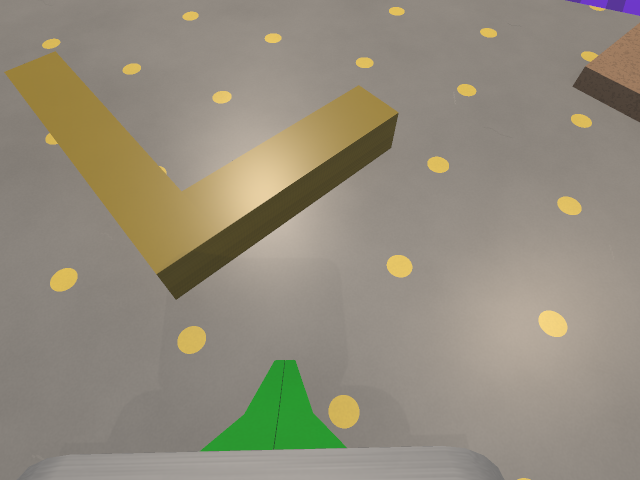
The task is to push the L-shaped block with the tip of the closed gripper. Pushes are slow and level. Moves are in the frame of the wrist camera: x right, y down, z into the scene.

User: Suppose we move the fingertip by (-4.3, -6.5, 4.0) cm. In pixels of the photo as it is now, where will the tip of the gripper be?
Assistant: (189, 179)

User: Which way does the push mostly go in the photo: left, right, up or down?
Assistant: up

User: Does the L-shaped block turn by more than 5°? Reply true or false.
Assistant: false
